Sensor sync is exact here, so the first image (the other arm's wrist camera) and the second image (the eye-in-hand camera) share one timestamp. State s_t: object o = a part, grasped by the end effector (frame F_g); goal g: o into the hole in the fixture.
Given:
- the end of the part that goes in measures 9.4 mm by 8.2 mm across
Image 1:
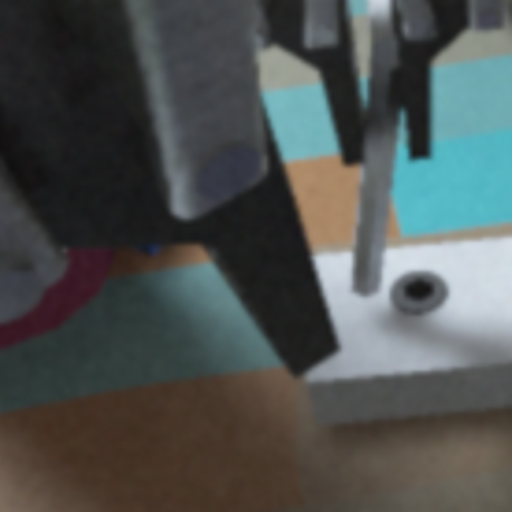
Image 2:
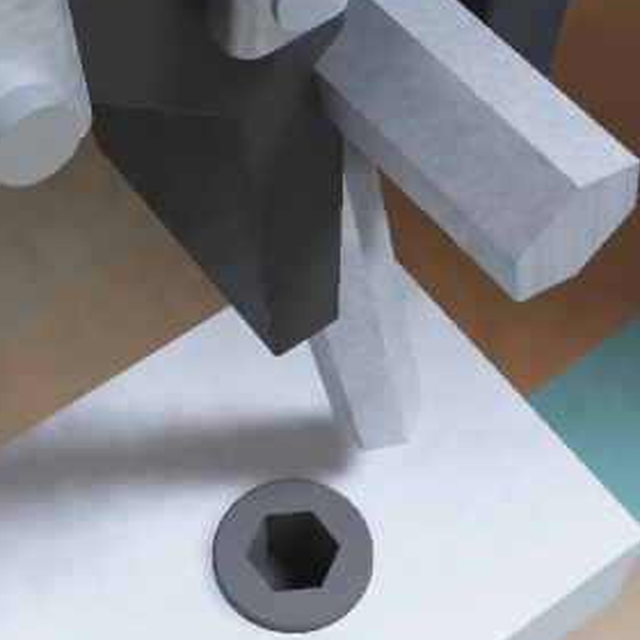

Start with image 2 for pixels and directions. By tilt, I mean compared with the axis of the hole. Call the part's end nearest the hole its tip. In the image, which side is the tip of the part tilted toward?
Right
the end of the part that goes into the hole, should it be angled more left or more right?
left
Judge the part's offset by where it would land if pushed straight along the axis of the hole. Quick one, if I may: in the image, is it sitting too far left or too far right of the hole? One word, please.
right
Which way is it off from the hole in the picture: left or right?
Right
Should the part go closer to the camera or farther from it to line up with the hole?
Closer
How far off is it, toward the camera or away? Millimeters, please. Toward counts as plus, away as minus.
-13 mm
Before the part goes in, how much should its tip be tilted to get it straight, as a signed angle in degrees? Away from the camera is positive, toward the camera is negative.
-7°
